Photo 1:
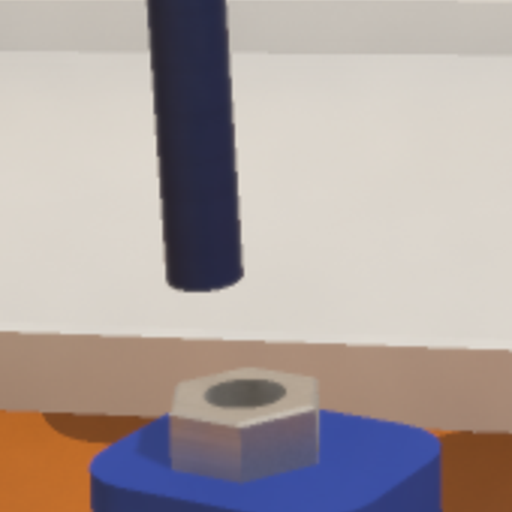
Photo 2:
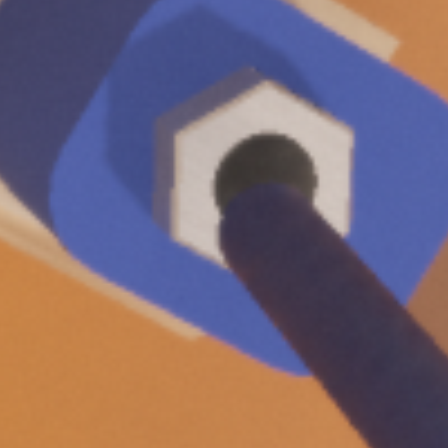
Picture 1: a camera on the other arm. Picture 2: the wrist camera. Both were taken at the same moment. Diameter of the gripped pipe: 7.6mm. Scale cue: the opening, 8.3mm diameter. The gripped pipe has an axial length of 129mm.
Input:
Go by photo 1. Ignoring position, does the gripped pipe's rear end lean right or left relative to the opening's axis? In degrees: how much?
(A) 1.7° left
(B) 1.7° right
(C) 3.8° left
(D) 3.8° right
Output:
A
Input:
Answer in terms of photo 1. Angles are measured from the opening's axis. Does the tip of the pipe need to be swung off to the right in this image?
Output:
No.
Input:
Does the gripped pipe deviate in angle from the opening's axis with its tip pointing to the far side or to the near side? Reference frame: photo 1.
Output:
far side
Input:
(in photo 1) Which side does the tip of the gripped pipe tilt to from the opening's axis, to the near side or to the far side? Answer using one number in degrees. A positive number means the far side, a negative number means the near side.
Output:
4.5
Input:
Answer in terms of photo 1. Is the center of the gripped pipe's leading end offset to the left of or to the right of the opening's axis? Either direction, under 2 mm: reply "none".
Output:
left
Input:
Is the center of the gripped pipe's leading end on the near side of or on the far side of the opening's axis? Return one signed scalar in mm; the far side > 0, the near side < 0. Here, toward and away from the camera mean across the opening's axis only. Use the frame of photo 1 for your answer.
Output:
-0.3
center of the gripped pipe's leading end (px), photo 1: (205, 277)
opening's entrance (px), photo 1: (244, 393)
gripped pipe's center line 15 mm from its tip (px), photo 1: (195, 133)
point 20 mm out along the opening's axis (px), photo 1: (238, 200)
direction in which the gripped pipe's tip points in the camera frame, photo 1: [0.03, 0.97, 0.23]
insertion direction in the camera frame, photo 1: [0.01, 0.99, 0.15]
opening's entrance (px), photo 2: (265, 185)
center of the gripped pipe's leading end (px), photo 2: (267, 231)
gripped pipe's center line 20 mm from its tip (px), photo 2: (344, 324)
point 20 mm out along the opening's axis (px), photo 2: (345, 247)
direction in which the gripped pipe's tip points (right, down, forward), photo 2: [-0.38, -0.32, 0.87]
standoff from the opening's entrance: 12.4 mm
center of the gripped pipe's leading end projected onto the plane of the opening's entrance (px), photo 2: (221, 193)
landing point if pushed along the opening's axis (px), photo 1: (209, 396)
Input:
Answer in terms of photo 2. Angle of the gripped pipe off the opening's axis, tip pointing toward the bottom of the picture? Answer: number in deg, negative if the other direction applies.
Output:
-4.5
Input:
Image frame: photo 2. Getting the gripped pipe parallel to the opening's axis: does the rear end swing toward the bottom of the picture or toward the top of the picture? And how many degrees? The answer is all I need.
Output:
4.5° up
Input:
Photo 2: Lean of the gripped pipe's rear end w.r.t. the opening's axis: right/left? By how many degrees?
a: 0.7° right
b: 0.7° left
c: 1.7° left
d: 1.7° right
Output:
c
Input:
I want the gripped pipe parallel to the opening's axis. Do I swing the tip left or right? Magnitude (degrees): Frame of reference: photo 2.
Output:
1.7° left
